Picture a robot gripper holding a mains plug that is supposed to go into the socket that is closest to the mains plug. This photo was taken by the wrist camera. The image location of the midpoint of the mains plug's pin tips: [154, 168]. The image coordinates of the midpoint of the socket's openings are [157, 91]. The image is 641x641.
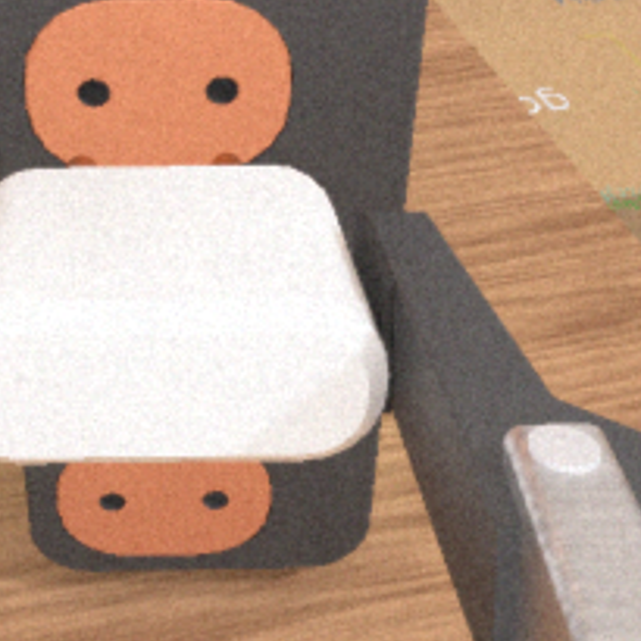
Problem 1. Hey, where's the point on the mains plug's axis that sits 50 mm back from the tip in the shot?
[158, 383]

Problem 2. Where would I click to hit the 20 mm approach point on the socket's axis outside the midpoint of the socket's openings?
[161, 176]

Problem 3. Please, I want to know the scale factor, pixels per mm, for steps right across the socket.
6.8

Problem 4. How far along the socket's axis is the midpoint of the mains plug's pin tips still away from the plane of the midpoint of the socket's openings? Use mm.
20.4 mm

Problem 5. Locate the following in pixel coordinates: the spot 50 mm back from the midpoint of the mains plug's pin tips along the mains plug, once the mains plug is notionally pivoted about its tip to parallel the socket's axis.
[165, 498]

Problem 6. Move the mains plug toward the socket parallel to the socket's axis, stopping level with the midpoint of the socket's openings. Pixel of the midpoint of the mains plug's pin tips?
[151, 81]

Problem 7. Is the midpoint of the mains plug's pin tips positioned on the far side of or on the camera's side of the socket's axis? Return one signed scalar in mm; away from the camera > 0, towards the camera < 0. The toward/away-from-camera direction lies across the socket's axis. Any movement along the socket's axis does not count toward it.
-1.8

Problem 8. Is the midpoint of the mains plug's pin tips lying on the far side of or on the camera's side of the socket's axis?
Camera's side

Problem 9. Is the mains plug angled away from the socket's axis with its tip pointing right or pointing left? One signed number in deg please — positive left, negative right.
0

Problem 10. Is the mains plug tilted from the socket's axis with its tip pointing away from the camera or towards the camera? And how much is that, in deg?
Away, 15°

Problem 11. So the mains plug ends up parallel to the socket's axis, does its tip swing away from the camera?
No

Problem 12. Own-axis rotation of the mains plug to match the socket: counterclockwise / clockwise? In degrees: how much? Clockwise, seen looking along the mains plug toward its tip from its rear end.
0°

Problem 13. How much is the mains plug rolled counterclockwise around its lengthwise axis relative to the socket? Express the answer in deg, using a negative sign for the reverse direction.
0
